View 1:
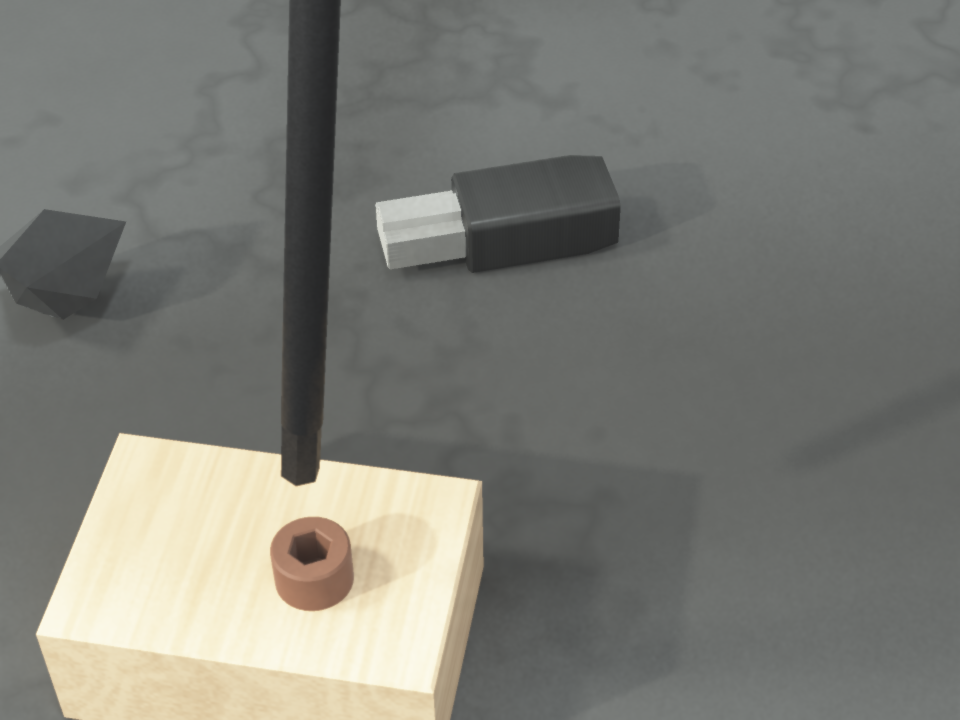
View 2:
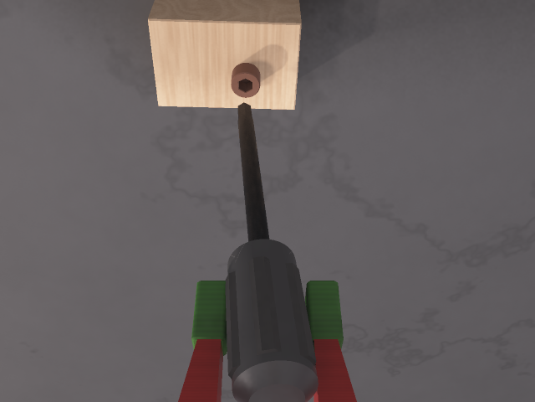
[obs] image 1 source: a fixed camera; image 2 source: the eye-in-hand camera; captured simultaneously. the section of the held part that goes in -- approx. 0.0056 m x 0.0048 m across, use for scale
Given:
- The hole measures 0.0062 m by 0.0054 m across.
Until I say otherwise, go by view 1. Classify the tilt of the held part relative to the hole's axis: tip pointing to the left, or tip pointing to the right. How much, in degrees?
left, 6.6°
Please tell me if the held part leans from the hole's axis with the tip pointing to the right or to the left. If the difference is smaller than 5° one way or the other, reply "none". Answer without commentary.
left
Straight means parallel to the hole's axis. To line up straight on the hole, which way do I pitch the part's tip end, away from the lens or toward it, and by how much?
Away from the lens, 4.3°
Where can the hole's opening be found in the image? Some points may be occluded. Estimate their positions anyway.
(310, 546)
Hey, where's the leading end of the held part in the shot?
(300, 473)
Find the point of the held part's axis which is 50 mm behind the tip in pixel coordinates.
(309, 175)
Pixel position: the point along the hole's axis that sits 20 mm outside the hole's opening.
(298, 457)
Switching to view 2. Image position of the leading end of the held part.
(244, 108)
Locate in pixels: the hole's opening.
(245, 85)
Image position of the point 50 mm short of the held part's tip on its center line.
(252, 185)
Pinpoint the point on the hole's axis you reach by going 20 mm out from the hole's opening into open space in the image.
(243, 114)
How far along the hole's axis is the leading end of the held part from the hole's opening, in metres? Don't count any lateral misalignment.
0.016 m
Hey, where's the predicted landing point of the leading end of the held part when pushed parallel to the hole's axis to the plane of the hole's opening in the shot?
(245, 85)
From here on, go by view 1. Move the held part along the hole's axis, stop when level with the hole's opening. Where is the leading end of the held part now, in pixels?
(310, 546)
